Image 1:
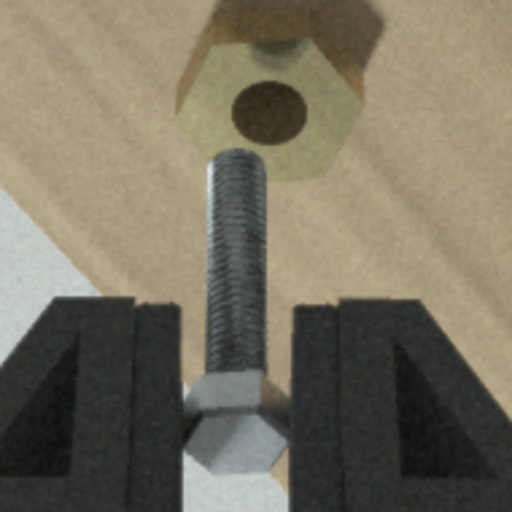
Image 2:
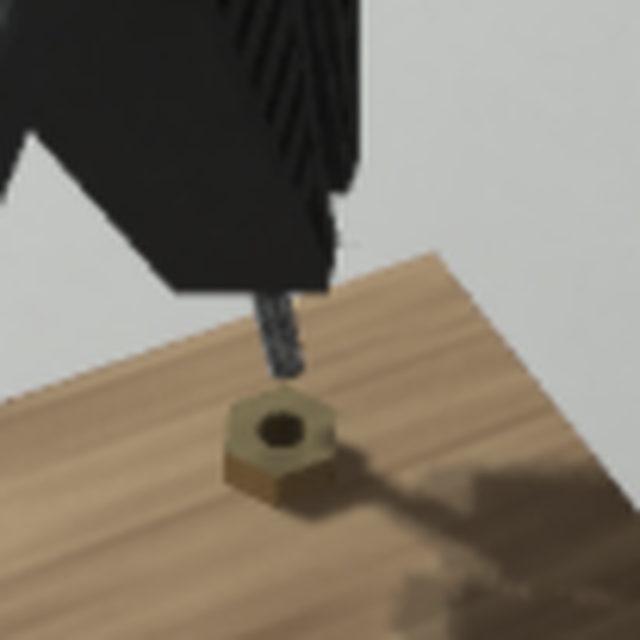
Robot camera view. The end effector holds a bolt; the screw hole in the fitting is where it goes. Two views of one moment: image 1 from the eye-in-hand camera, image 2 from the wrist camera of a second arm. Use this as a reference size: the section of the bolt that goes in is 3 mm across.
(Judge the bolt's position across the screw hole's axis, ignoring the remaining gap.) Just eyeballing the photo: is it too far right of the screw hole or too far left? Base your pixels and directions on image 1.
It's too far left.

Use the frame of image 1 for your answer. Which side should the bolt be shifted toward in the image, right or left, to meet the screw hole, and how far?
Right, 1.5 mm

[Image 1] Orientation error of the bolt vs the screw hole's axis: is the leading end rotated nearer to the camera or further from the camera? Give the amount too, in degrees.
10.5° nearer

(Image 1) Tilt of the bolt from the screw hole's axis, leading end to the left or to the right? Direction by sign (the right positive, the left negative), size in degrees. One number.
-1.3
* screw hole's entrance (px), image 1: (269, 113)
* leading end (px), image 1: (237, 167)
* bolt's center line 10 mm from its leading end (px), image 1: (236, 313)
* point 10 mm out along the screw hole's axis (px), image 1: (266, 222)
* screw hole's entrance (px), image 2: (281, 430)
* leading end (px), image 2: (286, 368)
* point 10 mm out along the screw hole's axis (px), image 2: (284, 339)
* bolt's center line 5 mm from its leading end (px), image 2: (276, 323)
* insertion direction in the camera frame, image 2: [-0.08, 0.82, 0.57]
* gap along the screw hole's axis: 5.3 mm
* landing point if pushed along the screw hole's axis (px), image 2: (285, 415)
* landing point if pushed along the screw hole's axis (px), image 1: (239, 112)
